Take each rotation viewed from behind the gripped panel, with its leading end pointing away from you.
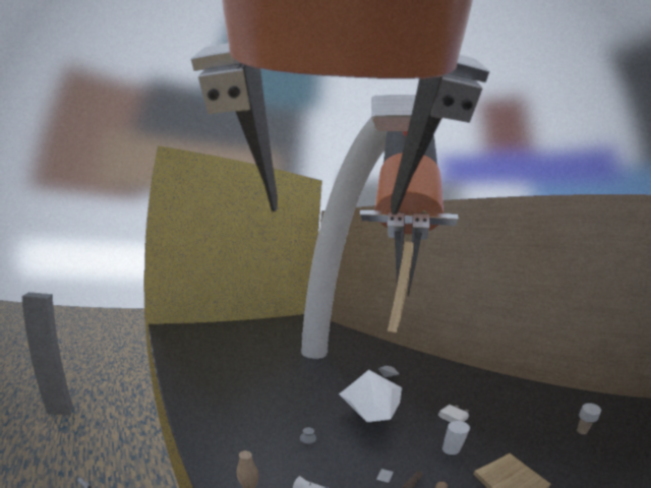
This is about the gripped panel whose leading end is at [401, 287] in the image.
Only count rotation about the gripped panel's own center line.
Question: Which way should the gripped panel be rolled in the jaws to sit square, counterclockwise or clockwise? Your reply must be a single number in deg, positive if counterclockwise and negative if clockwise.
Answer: -6
